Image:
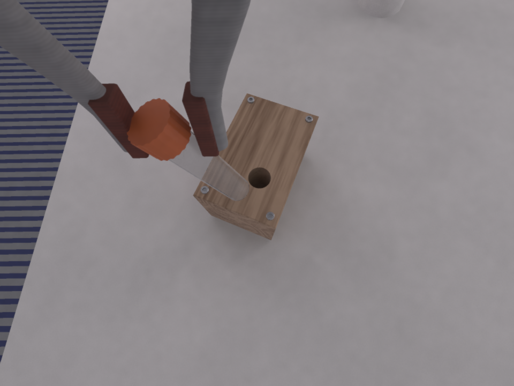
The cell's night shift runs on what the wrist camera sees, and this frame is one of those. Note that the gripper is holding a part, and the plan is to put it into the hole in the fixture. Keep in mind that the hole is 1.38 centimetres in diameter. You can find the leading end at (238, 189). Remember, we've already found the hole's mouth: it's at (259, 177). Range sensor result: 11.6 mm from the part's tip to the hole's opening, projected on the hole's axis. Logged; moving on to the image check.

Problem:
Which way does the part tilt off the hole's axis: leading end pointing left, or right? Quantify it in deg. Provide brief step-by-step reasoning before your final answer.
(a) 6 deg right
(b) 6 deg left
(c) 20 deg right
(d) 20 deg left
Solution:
Leading end at (238, 189)
50 mm back along its center line: (176, 142)
If it were straight, that would be at (225, 138)
The difference has a component of 51.4 px left
At about 2.99 px/mm, that's 51.4 / 2.99 = 17.2 mm
Its top leans asin(17.2 / 50) = 20° that way, so its leading end points right
So: c
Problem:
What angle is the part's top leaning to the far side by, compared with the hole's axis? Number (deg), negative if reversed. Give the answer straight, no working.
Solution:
3
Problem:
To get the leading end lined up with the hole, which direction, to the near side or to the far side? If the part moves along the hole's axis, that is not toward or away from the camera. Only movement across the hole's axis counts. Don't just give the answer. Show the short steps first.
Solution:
Leading end at (238, 189), hole at (259, 177)
Gap along the axis ≈ 11.6 mm
Pushed straight in, it lands at (240, 196)
Its miss has a component of 16.3 px to the near side
Scale that way ≈ 1.57 px/mm
Offset = 16.3 / 1.57 = 10.4 mm
So: far side
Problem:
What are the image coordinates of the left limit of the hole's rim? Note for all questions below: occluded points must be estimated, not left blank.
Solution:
(248, 179)
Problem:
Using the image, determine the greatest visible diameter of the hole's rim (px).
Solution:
23
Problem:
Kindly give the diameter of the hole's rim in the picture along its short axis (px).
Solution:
21
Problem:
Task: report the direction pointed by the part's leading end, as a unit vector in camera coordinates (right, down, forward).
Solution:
[0.36, 0.31, 0.88]
